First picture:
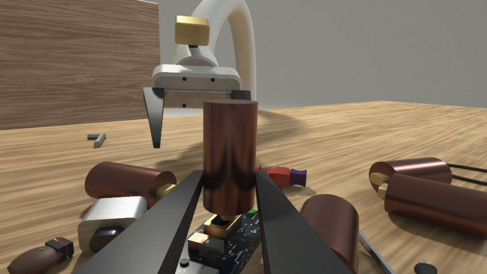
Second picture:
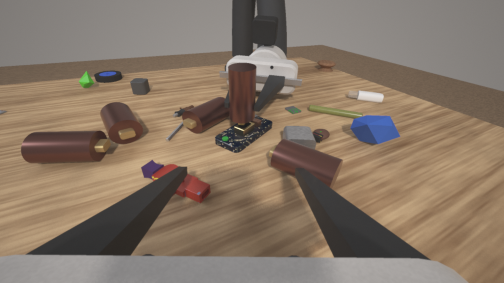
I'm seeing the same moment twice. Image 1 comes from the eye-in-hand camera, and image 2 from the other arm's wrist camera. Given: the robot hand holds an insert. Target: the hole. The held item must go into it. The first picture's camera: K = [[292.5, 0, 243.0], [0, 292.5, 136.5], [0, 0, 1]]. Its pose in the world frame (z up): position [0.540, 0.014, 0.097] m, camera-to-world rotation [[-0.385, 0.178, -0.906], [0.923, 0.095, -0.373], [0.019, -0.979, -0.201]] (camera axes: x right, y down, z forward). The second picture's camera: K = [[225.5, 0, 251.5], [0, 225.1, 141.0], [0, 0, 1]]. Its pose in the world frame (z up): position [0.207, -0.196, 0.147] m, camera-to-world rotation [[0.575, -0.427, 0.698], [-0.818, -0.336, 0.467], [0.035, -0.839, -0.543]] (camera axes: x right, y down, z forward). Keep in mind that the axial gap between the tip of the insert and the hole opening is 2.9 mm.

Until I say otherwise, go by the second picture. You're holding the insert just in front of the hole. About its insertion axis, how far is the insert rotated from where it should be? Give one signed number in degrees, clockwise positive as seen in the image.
-23°
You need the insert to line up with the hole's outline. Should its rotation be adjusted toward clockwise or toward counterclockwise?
It should be adjusted toward clockwise.
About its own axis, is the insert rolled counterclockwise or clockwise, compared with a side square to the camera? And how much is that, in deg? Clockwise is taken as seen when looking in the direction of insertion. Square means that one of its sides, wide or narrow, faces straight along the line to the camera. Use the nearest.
Can't tell exactly from this view: somewhere between 31 degrees clockwise and 5 degrees counterclockwise. A closer look or another angle would help.
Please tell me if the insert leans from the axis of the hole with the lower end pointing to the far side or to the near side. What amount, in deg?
Far side, 1 degree
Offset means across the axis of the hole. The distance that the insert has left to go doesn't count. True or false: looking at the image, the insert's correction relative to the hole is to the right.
True
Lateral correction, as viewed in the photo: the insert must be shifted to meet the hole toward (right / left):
Right
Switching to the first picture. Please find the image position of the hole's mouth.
(223, 218)
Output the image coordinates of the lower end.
(228, 214)
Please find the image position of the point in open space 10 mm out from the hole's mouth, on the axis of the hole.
(223, 202)
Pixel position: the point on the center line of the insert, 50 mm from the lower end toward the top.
(230, 129)
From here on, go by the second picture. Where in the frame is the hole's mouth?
(244, 124)
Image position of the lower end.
(242, 122)
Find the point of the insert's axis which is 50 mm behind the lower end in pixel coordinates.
(242, 81)
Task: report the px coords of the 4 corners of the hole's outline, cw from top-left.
(237, 126), (245, 121), (251, 123), (243, 128)
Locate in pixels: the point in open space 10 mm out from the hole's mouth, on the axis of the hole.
(244, 117)
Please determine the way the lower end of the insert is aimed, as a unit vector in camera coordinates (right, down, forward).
[-0.02, 0.83, 0.55]
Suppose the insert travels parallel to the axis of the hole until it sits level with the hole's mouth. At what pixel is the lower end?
(242, 124)
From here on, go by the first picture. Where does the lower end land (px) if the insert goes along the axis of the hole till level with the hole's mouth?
(228, 219)
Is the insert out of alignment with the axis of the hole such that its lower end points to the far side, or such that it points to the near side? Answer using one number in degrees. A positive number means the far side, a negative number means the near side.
-1
